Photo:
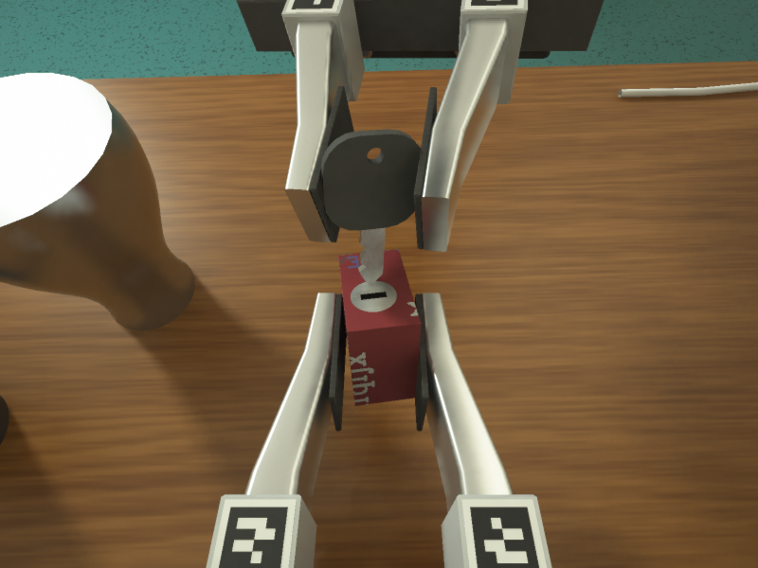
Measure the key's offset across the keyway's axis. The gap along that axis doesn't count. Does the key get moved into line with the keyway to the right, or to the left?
right

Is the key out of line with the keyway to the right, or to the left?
left

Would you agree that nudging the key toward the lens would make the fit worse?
No

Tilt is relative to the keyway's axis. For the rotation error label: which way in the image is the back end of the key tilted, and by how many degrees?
Right, 4°

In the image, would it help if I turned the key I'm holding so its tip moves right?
Yes

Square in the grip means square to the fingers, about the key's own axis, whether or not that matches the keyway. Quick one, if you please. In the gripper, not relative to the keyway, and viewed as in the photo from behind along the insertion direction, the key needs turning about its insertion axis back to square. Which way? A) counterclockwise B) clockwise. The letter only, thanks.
B

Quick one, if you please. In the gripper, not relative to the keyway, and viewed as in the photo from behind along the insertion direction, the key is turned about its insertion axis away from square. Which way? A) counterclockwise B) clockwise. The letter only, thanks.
A

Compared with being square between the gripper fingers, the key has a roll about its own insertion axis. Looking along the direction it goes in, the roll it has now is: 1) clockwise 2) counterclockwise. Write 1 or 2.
2

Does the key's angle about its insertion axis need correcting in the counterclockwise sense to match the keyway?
No.
